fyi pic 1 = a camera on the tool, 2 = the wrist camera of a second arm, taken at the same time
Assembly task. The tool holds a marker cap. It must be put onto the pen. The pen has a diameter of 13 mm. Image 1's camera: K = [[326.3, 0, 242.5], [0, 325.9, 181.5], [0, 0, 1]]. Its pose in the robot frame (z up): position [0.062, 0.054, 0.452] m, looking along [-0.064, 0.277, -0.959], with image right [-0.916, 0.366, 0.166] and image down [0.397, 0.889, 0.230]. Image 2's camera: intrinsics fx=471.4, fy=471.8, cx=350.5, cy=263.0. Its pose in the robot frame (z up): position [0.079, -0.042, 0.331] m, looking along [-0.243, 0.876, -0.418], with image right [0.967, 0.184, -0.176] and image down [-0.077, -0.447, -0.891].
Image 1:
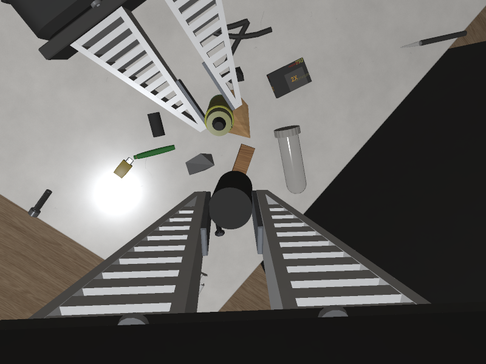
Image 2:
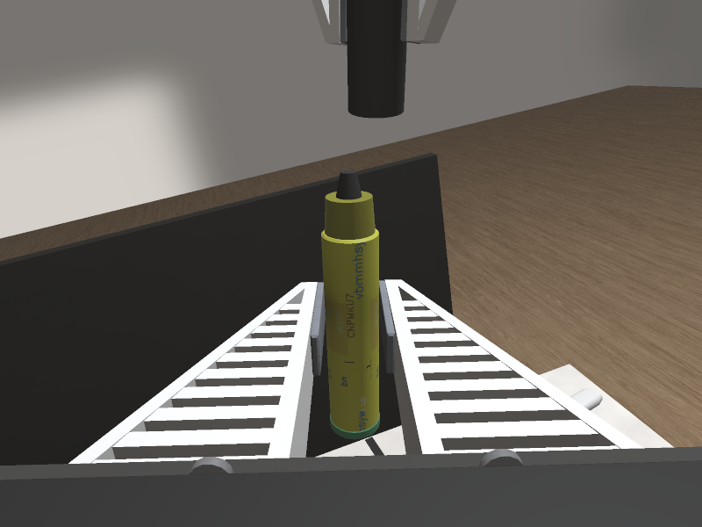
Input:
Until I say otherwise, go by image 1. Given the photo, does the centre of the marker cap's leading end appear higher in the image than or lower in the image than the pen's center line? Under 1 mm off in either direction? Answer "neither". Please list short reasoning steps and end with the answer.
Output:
Leading end at (234, 187), pen at (218, 126)
Gap along the axis ≈ 11.4 mm
Pushed straight on, it lands at (234, 179)
Its miss has a component of 53.3 px toward the bottom of the picture
Scale that way ≈ 2.09 px/mm
Offset = 53.3 / 2.09 = 25.5 mm
=> Lower

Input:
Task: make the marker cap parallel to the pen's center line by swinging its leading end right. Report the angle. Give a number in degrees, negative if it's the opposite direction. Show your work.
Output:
Leading end at (234, 187)
30 mm back along its center line: (230, 208)
If it were straight, that would be at (237, 217)
The difference has a component of 7.0 px left
At about 2.8 px/mm, that's 7.0 / 2.8 = 2.5 mm
Its back end leans asin(2.5 / 30) = 5° that way, so its leading end points right
=> -5

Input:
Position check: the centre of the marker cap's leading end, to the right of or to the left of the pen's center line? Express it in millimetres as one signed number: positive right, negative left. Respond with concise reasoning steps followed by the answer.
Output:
Leading end at (234, 187), pen at (218, 126)
Gap along the axis ≈ 11.4 mm
Pushed straight on, it lands at (234, 179)
Its miss has a component of 14.2 px right
Scale that way ≈ 2.15 px/mm
Offset = 14.2 / 2.15 = 6.6 mm
=> 6.6

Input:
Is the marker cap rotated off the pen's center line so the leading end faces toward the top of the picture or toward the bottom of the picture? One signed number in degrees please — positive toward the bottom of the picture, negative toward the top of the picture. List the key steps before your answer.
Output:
Leading end at (234, 187)
30 mm back along its center line: (230, 208)
If it were straight, that would be at (237, 217)
The difference has a component of 8.5 px toward the top of the picture
At about 2.54 px/mm, that's 8.5 / 2.54 = 3.3 mm
Its back end leans asin(3.3 / 30) = 6° that way, so its leading end points toward the bottom of the picture
=> 6
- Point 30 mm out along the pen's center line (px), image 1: (217, 140)
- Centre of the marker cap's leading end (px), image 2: (375, 111)
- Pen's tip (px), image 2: (348, 171)
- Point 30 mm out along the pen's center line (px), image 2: (344, 34)
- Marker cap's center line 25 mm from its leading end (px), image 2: (377, 10)
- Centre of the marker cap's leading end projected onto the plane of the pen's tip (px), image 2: (376, 152)

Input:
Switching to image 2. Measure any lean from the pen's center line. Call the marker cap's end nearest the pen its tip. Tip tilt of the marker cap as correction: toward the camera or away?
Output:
As correction, the tip should be tilted 8° toward the camera.

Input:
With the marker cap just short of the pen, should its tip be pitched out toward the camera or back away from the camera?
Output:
Out toward the camera
